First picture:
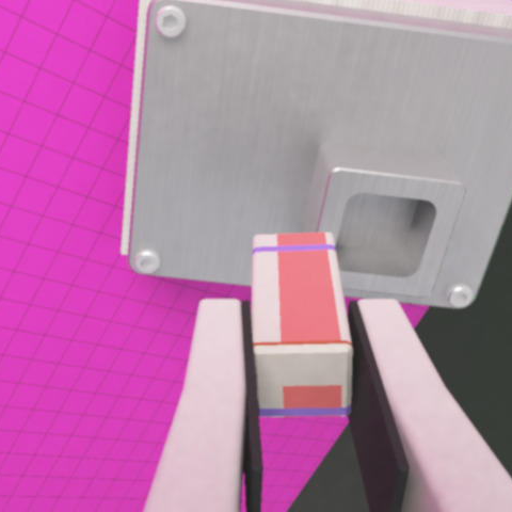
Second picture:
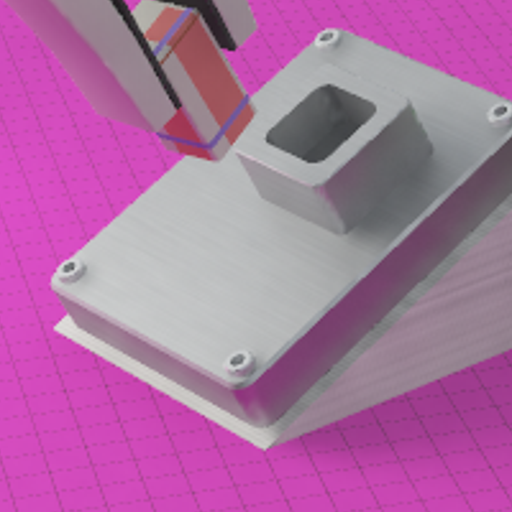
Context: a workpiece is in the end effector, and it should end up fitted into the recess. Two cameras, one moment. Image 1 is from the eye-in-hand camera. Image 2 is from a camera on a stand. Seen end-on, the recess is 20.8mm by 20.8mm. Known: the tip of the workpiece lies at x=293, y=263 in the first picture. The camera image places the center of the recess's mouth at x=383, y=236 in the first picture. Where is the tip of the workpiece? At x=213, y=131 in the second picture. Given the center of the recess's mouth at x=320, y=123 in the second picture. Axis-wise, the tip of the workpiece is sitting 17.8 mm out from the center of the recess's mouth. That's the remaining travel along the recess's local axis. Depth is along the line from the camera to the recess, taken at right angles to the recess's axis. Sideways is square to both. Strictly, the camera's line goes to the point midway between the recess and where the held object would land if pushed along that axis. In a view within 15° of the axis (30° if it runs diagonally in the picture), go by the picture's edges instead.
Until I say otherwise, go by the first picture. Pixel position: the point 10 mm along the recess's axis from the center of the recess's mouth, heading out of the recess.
x=393, y=259
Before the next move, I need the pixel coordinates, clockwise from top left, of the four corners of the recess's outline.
x=348, y=191, x=440, y=201, x=415, y=279, x=329, y=269
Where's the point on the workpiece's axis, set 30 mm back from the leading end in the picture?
x=301, y=370
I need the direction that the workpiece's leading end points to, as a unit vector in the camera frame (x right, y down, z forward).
[0.06, -0.51, 0.86]
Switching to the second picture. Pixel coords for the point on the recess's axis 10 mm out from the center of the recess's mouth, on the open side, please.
x=303, y=91
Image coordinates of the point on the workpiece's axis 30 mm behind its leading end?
x=156, y=38
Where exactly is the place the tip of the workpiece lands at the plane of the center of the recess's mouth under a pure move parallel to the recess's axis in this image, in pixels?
x=245, y=188
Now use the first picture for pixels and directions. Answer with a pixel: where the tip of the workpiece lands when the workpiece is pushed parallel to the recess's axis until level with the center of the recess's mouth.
x=285, y=221
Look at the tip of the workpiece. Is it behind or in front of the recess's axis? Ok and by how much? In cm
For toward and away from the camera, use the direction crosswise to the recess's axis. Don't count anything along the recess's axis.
In front, 1.1 cm
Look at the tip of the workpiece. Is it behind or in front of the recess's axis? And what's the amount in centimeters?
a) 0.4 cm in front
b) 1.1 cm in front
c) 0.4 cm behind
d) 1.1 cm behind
b
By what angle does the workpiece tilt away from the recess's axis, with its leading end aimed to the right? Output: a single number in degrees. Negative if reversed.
4.2
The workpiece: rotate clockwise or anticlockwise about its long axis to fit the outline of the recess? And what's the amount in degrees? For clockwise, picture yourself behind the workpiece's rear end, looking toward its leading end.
Clockwise, 12.0 degrees
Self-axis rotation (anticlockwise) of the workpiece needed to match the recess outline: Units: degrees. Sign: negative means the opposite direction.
-12.0
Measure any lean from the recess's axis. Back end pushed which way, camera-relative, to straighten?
Toward the camera.
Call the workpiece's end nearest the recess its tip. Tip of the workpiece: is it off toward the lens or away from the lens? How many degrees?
Toward the lens, 1.9°
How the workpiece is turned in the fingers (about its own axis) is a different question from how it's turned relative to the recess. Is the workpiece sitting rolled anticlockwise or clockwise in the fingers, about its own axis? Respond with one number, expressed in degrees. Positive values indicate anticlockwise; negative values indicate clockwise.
4.9
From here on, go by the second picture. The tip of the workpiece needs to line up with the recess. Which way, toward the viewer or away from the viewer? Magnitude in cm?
Away, 0.8 cm
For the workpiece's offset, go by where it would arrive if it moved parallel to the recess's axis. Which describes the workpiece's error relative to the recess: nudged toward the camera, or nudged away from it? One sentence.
It's nudged toward the camera.
